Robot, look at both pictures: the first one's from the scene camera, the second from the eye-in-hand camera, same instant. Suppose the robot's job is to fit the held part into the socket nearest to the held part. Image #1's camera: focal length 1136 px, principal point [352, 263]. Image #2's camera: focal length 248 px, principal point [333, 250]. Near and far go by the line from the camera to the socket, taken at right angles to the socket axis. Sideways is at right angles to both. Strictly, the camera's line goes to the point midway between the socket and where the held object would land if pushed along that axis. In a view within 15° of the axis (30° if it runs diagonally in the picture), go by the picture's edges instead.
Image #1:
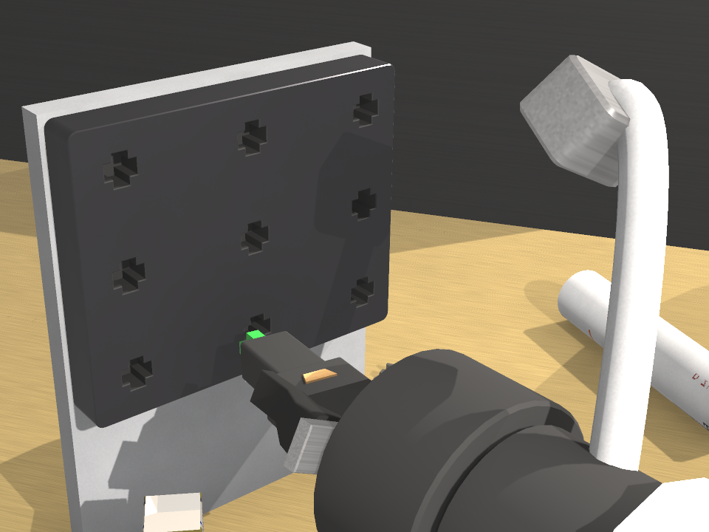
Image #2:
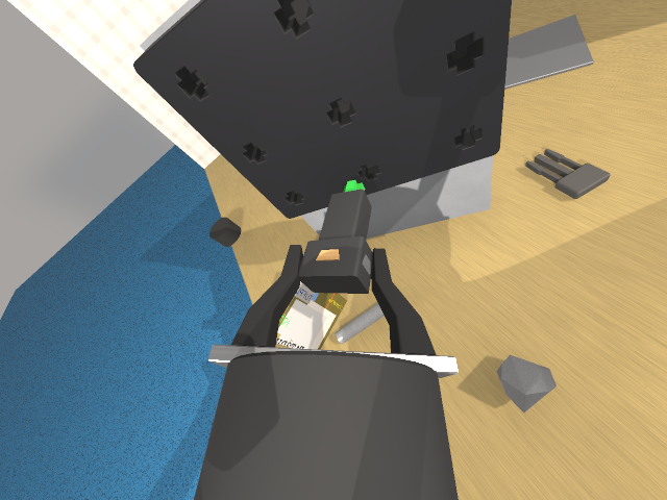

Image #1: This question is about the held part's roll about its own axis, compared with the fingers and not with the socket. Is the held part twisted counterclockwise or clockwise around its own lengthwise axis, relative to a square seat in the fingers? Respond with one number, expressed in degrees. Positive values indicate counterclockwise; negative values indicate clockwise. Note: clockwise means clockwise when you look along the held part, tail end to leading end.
26
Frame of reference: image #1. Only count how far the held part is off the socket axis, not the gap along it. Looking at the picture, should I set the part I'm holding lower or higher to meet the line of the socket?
higher
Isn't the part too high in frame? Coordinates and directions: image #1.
No
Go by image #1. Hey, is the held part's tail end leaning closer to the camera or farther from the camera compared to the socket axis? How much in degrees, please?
Closer, 10°
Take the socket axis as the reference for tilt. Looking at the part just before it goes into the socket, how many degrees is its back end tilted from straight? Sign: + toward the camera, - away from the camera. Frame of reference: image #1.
+10°
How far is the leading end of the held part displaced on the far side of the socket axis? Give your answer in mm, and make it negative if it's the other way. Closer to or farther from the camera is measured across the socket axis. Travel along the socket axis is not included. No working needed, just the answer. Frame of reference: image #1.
-7.1
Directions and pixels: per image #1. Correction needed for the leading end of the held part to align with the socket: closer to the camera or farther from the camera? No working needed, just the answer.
Farther
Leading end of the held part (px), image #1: [252, 344]
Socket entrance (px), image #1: [257, 329]
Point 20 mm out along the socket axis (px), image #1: [287, 349]
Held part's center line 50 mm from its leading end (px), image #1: [312, 395]
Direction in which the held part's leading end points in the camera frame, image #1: [-0.50, -0.30, 0.81]
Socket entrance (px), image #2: [369, 172]
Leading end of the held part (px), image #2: [354, 187]
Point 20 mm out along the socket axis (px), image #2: [370, 197]
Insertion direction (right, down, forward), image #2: [0.03, -0.86, 0.52]
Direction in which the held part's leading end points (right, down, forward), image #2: [0.21, -0.84, 0.51]
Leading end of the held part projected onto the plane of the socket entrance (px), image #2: [354, 176]
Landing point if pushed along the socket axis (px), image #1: [238, 334]
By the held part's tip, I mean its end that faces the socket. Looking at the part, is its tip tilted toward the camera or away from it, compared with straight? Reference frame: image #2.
away
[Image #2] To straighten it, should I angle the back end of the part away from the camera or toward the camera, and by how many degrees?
Away from the camera, 2 degrees
